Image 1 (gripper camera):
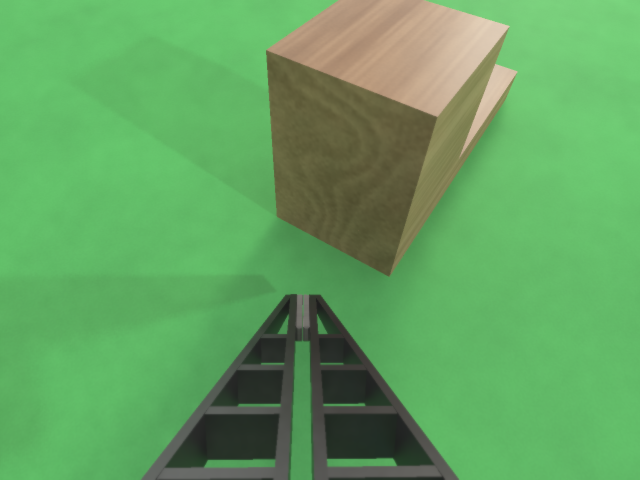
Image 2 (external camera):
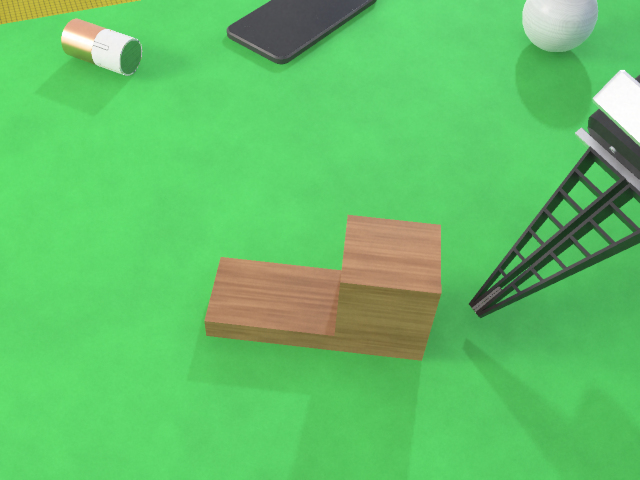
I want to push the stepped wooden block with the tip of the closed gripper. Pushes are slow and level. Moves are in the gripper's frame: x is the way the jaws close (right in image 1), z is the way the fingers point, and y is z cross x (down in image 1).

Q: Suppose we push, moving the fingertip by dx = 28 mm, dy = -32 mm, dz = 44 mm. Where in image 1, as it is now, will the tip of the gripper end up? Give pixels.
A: (373, 183)

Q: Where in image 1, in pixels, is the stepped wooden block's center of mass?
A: (395, 125)

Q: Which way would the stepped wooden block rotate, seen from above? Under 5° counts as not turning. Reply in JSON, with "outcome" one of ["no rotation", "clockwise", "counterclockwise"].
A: {"outcome": "no rotation"}
